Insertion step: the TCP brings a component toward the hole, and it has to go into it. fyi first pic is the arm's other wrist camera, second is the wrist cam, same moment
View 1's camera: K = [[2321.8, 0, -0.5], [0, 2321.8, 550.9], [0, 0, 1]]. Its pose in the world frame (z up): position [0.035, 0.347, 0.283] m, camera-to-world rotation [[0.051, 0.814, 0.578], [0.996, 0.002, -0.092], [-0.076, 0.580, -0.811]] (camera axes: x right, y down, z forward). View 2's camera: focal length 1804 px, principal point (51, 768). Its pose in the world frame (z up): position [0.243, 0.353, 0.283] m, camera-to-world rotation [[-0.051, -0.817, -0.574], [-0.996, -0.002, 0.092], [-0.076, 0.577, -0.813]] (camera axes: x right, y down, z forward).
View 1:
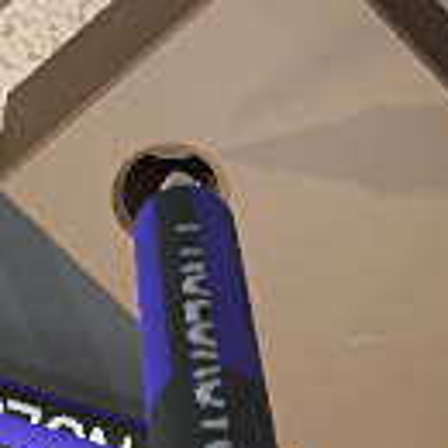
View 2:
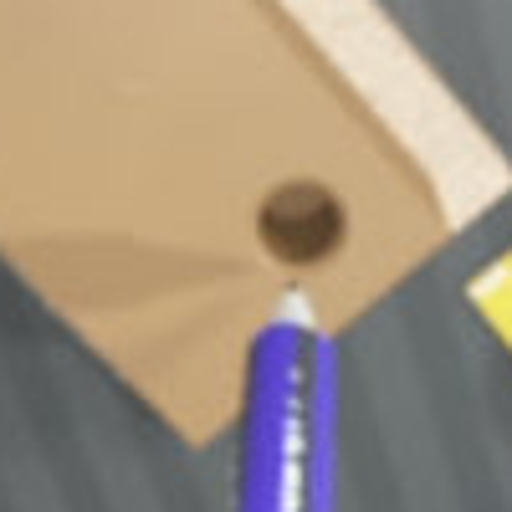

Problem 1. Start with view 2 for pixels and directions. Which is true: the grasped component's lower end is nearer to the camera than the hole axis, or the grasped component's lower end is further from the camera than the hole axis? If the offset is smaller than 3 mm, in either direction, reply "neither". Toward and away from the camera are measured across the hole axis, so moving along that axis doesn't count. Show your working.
View 2: leading end at (292, 284), hole at (298, 228)
View 1: leading end at (176, 172), hole at (170, 197)
Let g be the gap along the axis, d the offset away from view 2's camera, and s the offset to the right in view 2
s ≈ -1.5 mm
In view 2 it looks 7.2 mm out along the axis: 0.32 g + 0.95 d + 0.01 s = 7.2
In view 1 it looks -2.9 mm out along the axis: 0.45 g - 0.88 d + 0.14 s = -2.9
Solving: g = 5.4 mm, d = 5.8 mm
Answer: further

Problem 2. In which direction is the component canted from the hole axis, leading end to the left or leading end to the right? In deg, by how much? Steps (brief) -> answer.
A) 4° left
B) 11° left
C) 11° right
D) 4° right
Leading end at (292, 284)
50 mm back along its center line: (279, 489)
If it were straight, that would be at (306, 441)
The difference has a component of 32.1 px to the left
At about 8.75 px/mm, that's 32.1 / 8.75 = 3.7 mm
Its back end leans asin(3.7 / 50) = 4° that way, so its leading end points to the right
Answer: D

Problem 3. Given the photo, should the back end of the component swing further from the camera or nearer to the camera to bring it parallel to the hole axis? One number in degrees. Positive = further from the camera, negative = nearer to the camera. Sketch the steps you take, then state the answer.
If it were straight, the component would be seen about 20° from end-on
It's seen about 28° from end-on
Its back end leans 28 - 20 = 8° further from the camera, so its leading end points nearer to the camera
Answer: -8

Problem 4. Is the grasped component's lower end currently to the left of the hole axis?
yes
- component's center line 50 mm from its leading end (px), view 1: (199, 344)
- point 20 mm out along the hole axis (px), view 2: (303, 280)
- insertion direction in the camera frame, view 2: [0.08, -0.58, 0.81]
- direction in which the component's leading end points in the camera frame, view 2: [0.13, -0.67, 0.73]
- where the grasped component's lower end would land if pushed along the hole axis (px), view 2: (291, 270)
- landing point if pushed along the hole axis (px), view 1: (177, 151)
